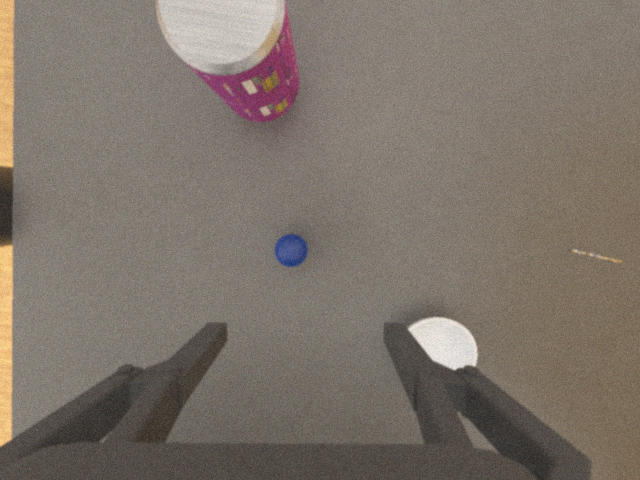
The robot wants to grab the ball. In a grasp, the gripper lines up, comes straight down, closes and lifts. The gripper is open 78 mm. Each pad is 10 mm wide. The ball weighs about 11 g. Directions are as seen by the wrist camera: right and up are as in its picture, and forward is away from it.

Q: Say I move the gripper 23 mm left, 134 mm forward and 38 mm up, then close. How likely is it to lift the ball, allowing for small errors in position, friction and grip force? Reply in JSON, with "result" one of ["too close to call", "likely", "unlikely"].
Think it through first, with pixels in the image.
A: Open fingertips: (249, 248) and (328, 248)
Their height above the table: 13 mm
Way in: clear.
The fingers overlap it by 19 mm from their tips.
Width at the pads: 32 mm
Once gripped, the pads press on it head-on.
Weight: about 11 g
Center of mass: (291, 250), 1 mm horizontally from the middle of where it's gripped
The pads can hold that.
Answer: {"result": "likely"}
